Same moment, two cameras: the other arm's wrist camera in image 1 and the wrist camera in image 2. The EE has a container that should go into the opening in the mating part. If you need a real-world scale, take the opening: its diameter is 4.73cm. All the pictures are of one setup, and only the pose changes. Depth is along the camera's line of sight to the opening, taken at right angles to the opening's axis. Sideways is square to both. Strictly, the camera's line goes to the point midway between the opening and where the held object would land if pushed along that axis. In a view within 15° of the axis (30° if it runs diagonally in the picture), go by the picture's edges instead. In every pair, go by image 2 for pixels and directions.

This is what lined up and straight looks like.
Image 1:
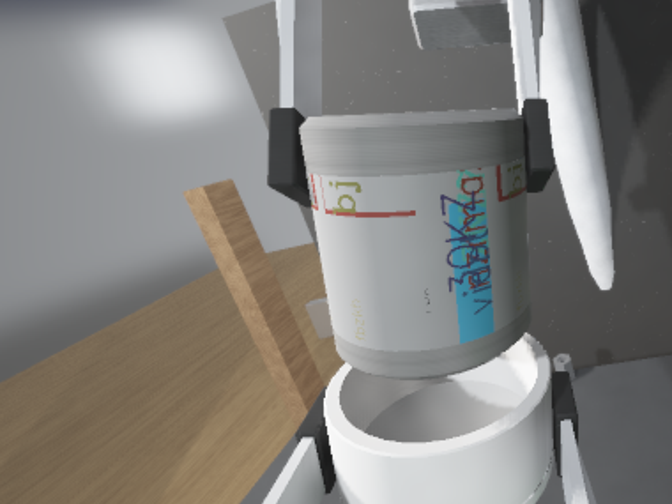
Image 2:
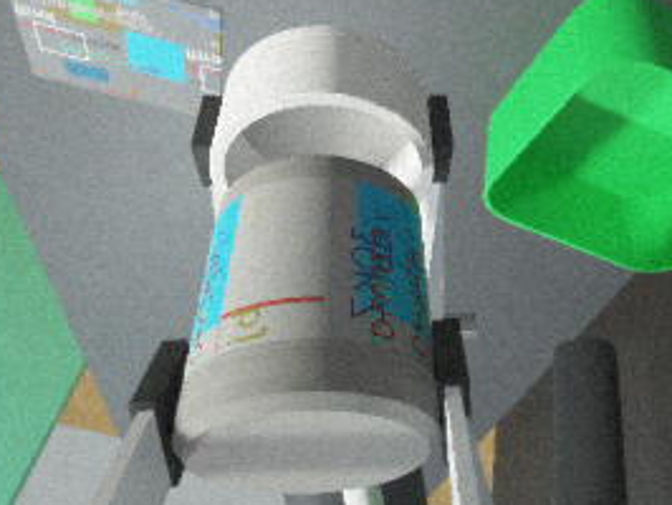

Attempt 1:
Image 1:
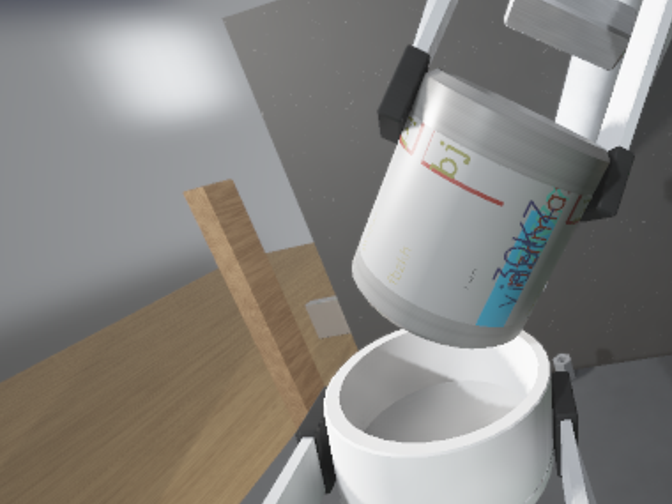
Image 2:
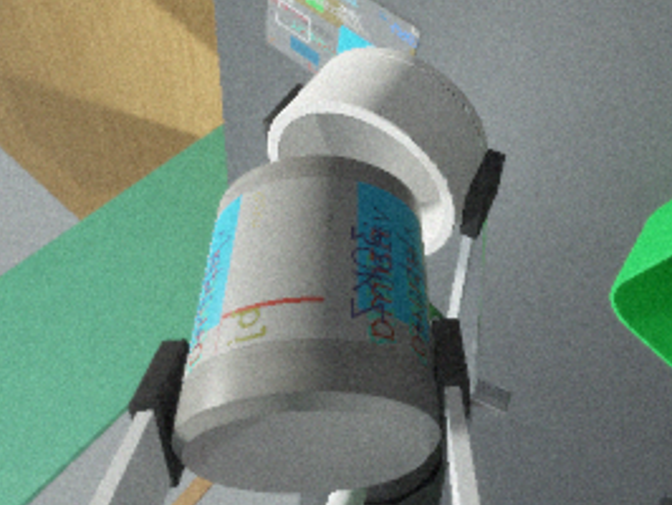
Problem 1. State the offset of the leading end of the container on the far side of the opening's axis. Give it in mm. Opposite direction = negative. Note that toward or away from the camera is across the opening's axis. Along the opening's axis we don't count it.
-6.6
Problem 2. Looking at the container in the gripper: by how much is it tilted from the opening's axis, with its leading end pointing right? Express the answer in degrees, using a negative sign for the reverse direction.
-26
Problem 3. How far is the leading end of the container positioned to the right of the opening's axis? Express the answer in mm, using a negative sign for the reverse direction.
-2.9
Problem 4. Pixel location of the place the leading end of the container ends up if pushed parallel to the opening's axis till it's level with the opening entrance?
[356, 167]

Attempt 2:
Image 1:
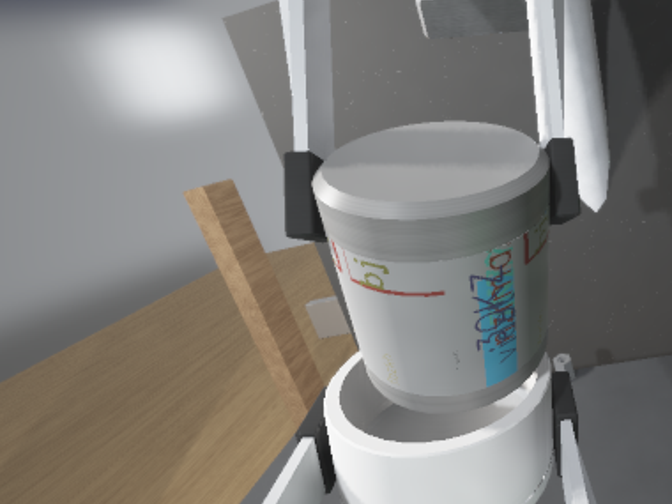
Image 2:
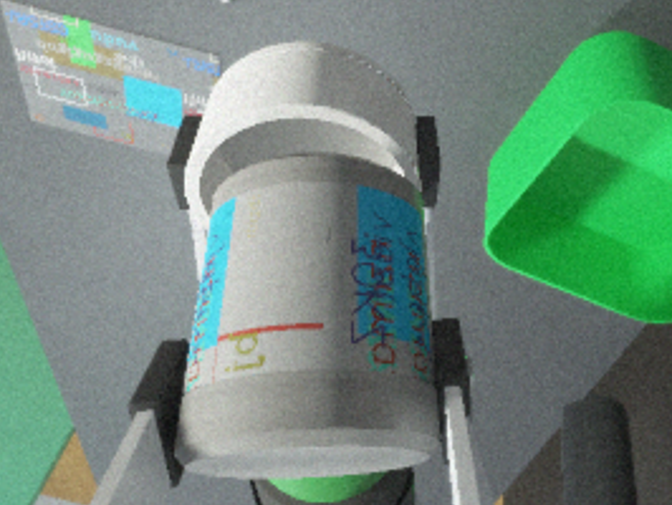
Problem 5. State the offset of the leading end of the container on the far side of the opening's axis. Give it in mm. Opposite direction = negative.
-4.7
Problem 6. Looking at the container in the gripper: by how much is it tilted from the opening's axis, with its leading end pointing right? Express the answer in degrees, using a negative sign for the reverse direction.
-2
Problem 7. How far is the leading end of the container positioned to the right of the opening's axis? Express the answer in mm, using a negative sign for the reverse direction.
3.6
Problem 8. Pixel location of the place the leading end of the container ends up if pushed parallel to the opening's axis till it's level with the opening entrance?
[322, 184]
